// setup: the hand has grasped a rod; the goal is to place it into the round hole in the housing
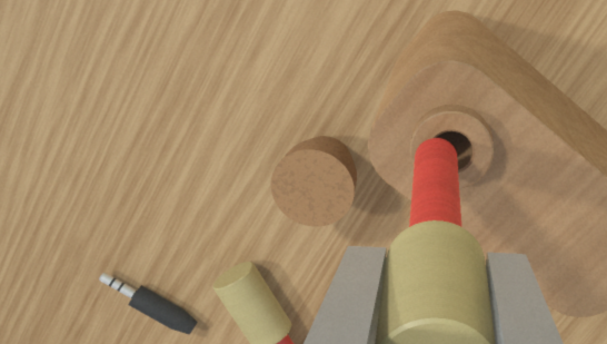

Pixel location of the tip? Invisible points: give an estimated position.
(435, 156)
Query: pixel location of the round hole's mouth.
(451, 152)
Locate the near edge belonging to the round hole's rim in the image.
(453, 131)
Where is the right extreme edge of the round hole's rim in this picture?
(472, 153)
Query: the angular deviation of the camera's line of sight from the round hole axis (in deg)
21
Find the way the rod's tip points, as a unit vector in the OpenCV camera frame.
[0.01, -0.42, 0.91]
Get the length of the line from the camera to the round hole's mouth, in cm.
16.8 cm
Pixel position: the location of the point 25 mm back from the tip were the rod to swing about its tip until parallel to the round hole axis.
(431, 201)
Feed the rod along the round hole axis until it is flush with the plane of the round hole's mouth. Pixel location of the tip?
(436, 152)
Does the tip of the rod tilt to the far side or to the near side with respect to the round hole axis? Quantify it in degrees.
0°
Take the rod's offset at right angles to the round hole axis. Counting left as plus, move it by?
-3.5 mm
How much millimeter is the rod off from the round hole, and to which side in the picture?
3.5 mm to the left
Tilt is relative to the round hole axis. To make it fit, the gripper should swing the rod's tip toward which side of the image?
Right
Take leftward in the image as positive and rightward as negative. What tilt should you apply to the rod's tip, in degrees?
-2°
